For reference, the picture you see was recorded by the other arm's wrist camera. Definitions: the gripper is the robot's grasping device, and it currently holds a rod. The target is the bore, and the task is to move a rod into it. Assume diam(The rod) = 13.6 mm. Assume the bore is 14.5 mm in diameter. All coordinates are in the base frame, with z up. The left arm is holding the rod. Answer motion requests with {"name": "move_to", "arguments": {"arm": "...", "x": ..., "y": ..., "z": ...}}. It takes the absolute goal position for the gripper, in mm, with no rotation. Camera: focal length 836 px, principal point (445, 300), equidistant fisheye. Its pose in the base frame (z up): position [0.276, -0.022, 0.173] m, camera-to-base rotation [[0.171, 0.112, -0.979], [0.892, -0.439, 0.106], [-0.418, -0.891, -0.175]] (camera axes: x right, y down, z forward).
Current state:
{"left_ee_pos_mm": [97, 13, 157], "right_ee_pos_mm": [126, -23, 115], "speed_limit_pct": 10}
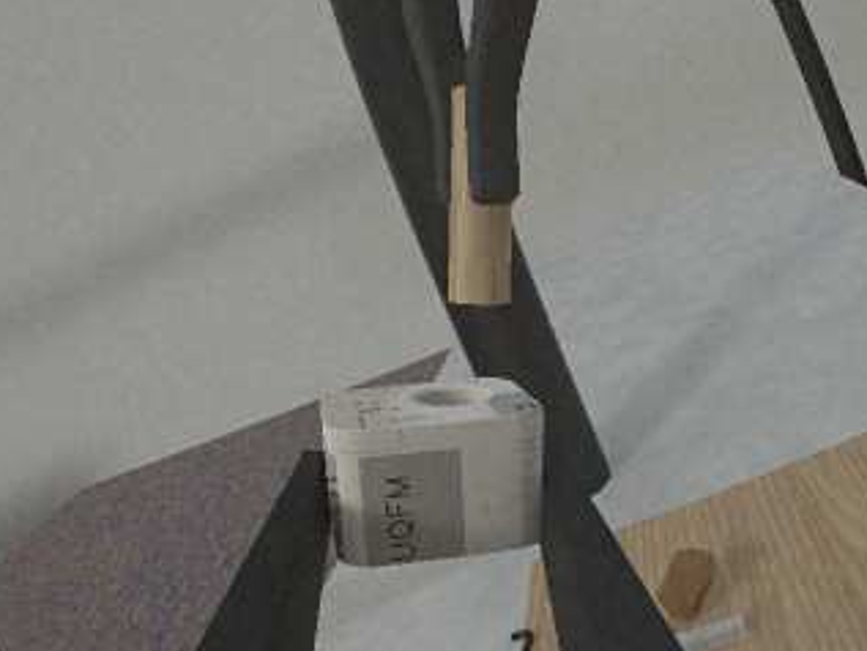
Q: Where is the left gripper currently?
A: [97, 13, 157]

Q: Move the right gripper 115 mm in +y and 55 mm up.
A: {"name": "move_to", "arguments": {"arm": "right", "x": 126, "y": 92, "z": 170}}
